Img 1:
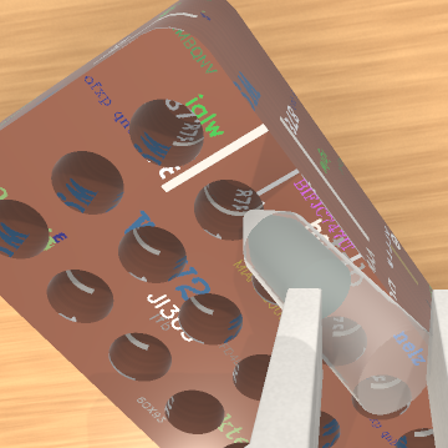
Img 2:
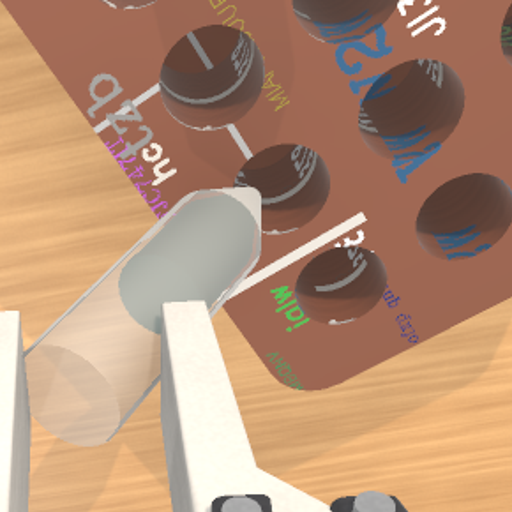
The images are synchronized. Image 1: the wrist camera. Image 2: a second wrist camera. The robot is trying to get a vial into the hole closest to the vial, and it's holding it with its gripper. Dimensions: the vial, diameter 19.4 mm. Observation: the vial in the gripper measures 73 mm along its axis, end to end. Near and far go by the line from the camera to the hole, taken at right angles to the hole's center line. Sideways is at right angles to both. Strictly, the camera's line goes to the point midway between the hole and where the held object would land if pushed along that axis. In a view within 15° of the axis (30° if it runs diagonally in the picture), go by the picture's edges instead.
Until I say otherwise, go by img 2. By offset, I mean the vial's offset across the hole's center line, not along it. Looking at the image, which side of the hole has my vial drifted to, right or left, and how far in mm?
Left, 6 mm
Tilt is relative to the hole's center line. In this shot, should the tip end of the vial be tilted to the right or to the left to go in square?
It should be tilted to the left.
